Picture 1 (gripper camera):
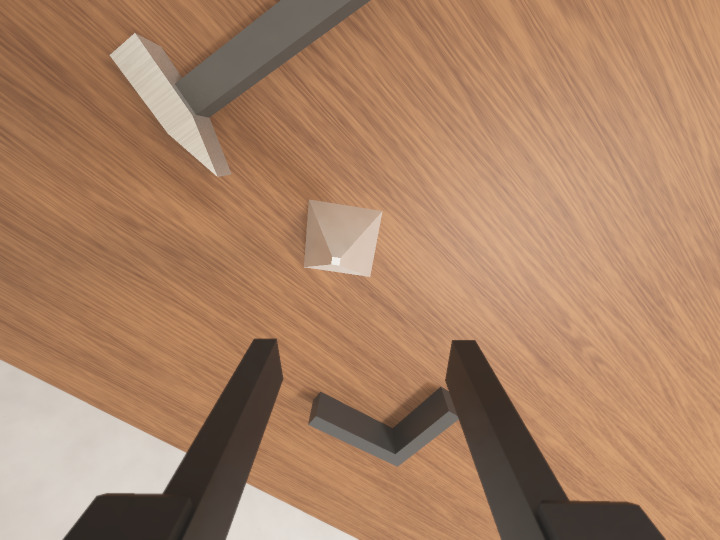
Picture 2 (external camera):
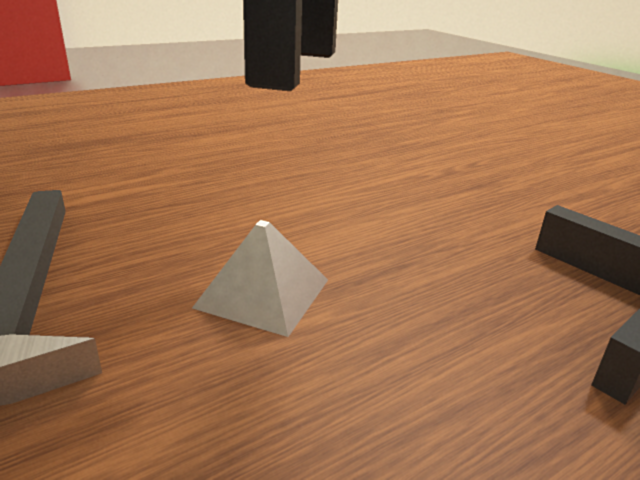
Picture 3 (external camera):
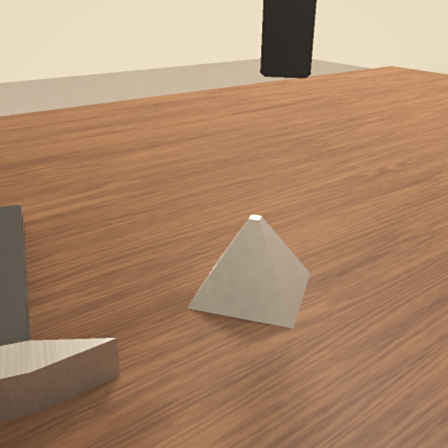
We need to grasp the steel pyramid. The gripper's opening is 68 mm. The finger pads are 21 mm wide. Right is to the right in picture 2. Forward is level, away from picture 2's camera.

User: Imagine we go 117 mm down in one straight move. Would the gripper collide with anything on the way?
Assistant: Yes
